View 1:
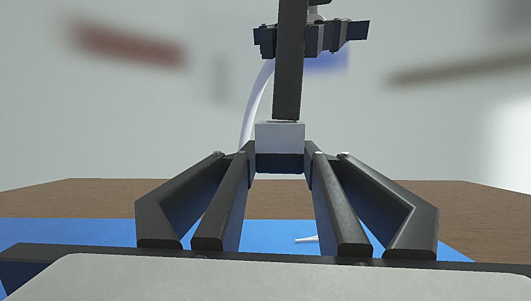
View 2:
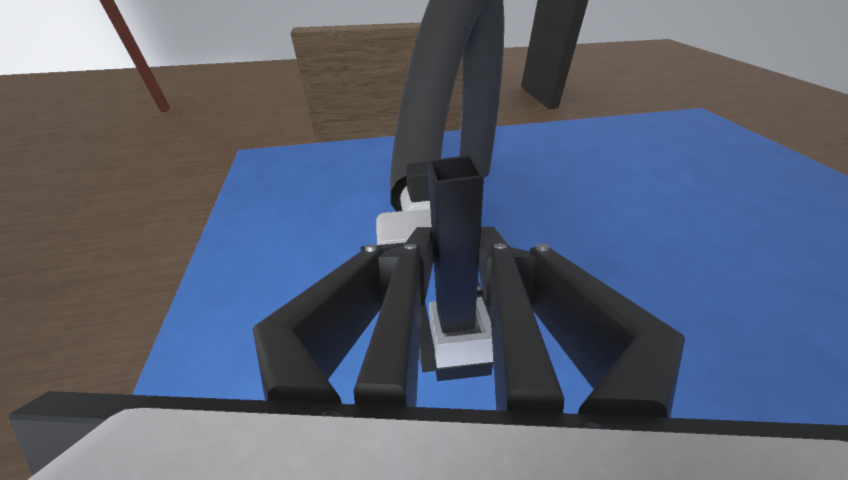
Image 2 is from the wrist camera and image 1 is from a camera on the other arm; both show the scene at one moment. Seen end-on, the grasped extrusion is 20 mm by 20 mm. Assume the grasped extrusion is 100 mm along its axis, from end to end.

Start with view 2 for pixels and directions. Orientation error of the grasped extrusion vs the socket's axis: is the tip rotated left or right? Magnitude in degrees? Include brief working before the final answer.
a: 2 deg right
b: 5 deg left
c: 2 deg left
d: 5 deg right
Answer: Tip at x=455, y=317
50 mm back along its center line: x=454, y=257
If it were straight, that would be at x=458, y=250
The difference has a component of 2.9 px left
At about 1.95 px/mm, that's 2.9 / 1.95 = 1.5 mm
Its rear end leans asin(1.5 / 50) = 2° that way, so its tip points right
Answer: a
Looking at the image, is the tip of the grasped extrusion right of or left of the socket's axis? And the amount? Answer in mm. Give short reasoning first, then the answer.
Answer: Tip at x=455, y=317, socket at x=461, y=318
Gap along the axis ≈ 1.6 mm
Pushed straight in, it lands at x=455, y=319
Its miss has a component of 6.0 px left
Scale that way ≈ 1.65 px/mm
Offset = 6.0 / 1.65 = 3.6 mm
Answer: left, 3.6 mm
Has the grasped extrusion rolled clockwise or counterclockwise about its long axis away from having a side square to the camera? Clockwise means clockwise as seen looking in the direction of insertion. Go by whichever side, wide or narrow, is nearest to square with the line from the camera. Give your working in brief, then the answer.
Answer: Across its tip, its midline runs from x=439, y=320 to x=471, y=314
Square to the camera, that would run from x=438, y=317 to x=471, y=317
So it's rolled about 12° counterclockwise
Answer: counterclockwise
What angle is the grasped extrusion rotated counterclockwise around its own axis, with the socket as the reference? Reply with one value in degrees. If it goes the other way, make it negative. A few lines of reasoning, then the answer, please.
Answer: Across its tip, its midline runs from x=439, y=320 to x=471, y=314
Matched to the socket, that would run from x=439, y=319 to x=471, y=315
So it's rolled about 2° counterclockwise
Answer: 2
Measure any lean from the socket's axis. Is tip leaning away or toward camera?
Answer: away
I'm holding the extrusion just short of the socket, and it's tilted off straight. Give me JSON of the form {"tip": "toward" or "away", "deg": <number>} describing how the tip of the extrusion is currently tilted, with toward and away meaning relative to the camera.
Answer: {"tip": "away", "deg": 6}
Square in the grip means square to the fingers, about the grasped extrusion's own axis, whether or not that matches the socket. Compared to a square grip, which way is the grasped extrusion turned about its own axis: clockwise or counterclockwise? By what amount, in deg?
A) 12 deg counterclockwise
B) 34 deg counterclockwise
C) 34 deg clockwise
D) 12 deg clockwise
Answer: A
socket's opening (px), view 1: x=280, y=121
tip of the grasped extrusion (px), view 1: x=285, y=119
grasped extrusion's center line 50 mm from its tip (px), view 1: x=289, y=50
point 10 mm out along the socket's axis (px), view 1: x=280, y=108
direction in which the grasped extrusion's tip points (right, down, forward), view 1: [-0.06, 0.99, 0.11]
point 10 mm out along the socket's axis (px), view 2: x=461, y=307
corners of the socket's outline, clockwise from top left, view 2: x=441, y=308, x=473, y=305, x=482, y=330, x=447, y=334
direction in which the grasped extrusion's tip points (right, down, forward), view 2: [0.07, 0.76, 0.64]
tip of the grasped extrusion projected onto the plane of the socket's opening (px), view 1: x=285, y=121
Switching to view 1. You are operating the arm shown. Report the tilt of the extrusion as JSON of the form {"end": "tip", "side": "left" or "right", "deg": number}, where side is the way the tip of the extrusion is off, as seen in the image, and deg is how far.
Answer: {"end": "tip", "side": "left", "deg": 3}
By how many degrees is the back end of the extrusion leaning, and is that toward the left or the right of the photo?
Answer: 3°, toward the right.
